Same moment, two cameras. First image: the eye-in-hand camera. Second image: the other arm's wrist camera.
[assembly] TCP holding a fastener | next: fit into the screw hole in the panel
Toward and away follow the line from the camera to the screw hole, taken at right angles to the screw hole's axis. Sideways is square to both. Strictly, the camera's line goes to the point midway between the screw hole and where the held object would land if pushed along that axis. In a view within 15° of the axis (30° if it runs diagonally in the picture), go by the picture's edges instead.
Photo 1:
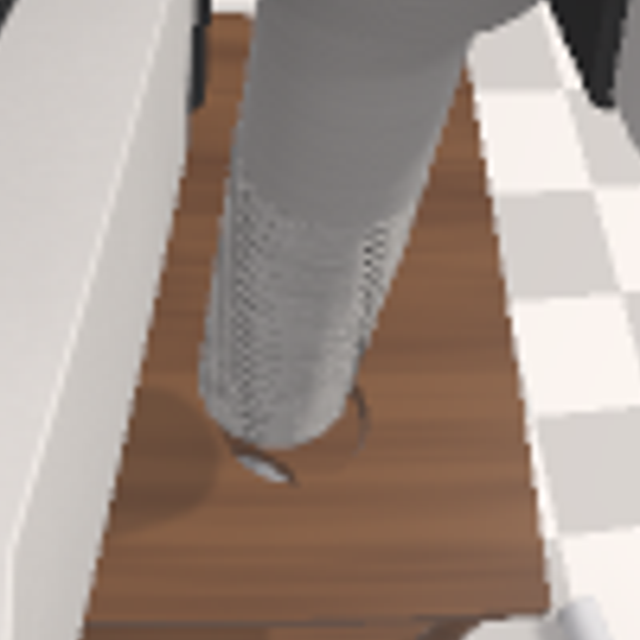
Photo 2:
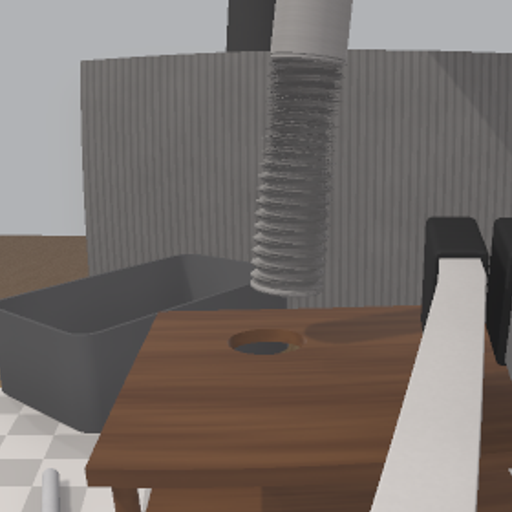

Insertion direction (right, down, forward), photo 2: [-0.01, 0.98, 0.21]
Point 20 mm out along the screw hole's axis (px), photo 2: (264, 267)
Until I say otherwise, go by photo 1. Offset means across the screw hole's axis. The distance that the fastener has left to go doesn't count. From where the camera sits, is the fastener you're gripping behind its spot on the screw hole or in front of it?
In front
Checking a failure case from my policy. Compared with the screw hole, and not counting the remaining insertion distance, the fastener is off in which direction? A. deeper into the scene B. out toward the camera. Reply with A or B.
B
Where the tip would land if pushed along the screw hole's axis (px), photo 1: (253, 422)
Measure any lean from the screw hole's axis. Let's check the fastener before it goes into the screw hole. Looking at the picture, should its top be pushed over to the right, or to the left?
Right
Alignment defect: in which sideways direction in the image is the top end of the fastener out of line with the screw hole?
Left
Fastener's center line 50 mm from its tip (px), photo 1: (322, 192)
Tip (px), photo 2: (286, 288)
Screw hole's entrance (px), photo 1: (292, 413)
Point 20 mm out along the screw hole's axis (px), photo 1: (325, 351)
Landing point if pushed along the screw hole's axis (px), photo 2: (287, 338)
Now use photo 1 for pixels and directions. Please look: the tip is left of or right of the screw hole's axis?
Left
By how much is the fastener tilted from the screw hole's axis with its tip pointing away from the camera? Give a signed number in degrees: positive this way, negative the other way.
3
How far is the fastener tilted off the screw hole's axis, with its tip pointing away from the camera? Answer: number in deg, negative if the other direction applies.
3
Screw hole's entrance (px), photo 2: (266, 341)
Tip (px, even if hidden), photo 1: (273, 380)
